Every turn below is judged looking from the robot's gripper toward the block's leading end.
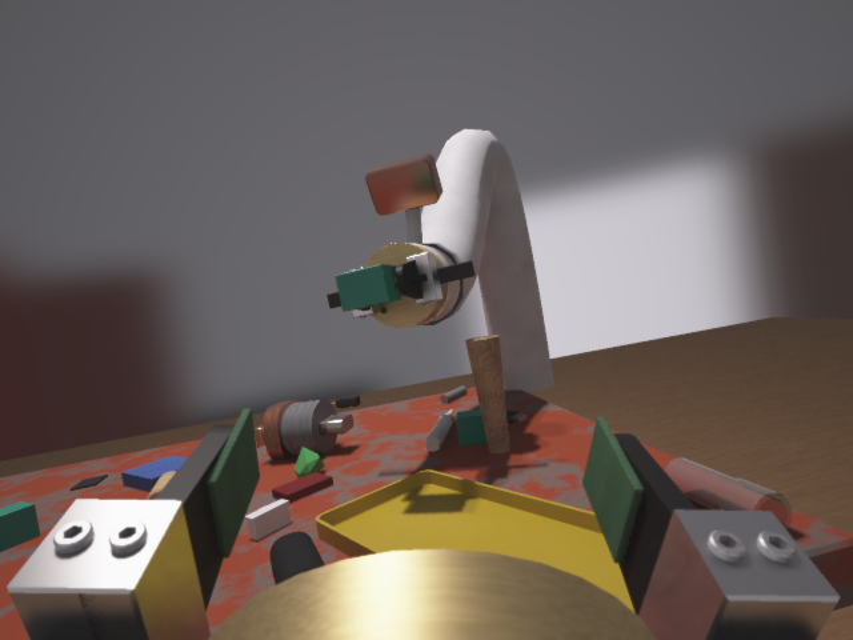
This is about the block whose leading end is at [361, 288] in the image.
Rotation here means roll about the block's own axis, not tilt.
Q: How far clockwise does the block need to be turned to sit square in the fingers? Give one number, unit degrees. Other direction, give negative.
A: 0
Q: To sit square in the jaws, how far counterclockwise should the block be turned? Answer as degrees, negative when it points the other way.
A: 0
